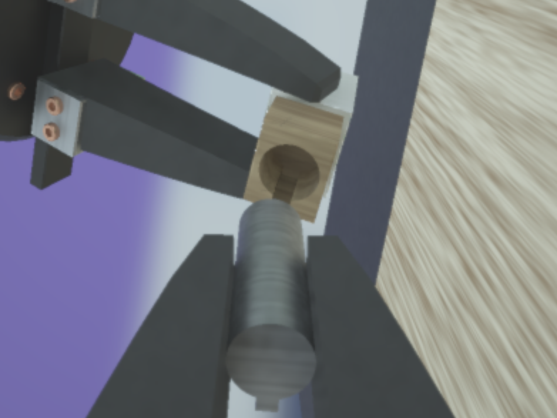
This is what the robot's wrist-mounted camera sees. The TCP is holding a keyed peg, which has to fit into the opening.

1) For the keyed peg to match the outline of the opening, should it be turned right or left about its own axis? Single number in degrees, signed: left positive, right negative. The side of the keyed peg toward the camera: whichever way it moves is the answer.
-10
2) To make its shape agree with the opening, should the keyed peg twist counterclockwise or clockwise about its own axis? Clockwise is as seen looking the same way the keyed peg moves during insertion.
Clockwise
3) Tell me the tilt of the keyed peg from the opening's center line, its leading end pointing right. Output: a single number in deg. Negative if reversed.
-11
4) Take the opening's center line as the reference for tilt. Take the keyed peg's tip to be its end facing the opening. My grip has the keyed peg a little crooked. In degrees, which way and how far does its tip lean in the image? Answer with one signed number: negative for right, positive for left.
11°
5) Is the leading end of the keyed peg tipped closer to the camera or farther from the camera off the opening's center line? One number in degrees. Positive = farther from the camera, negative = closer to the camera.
5
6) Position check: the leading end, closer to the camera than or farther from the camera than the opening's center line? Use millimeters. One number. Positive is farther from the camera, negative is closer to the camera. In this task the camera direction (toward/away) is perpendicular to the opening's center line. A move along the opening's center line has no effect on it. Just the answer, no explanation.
4.9
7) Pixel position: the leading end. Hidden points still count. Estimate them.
(270, 227)
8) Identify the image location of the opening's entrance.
(288, 172)
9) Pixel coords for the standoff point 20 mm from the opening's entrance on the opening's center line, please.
(268, 230)
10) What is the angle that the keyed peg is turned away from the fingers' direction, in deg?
0°
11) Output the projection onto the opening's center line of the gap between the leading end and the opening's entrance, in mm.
12.3 mm
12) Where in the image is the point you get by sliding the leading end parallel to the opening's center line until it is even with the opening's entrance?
(282, 193)
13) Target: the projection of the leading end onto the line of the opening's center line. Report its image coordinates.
(277, 205)
